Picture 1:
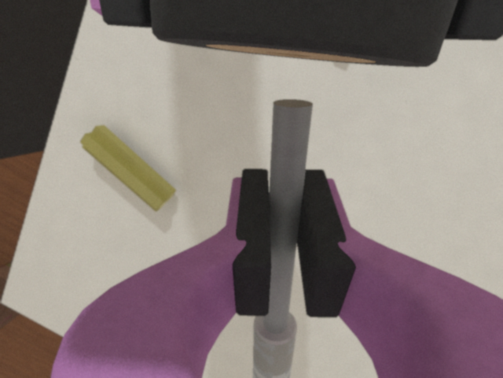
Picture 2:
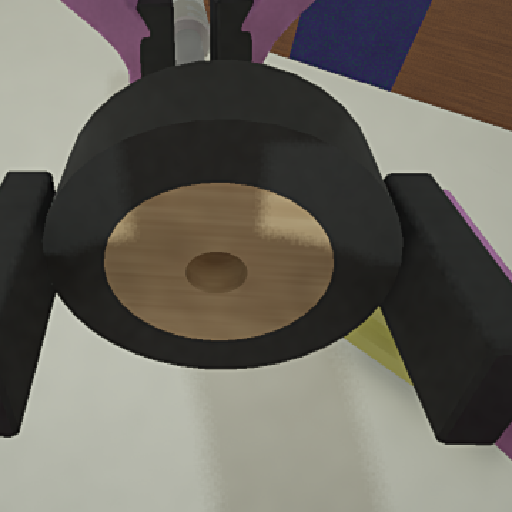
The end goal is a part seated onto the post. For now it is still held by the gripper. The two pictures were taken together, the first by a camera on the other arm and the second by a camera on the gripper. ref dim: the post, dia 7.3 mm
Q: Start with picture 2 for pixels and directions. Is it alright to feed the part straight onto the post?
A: No. Swing the part's rear end 5 degrees right and 4 degrees towards the camera, pivoting on its leading end. Move the part 1.3 mm left. Then push it straight on.
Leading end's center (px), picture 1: (289, 54)
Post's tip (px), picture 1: (292, 103)
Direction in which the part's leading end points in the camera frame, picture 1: [-0.09, 0.89, 0.44]
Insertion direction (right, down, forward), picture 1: [-0.01, 0.86, 0.51]
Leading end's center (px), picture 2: (215, 201)
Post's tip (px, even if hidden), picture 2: (203, 172)
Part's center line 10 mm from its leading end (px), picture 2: (216, 249)
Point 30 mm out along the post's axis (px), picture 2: (221, 315)
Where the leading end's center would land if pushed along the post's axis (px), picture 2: (211, 172)
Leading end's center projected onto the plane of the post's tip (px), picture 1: (285, 102)
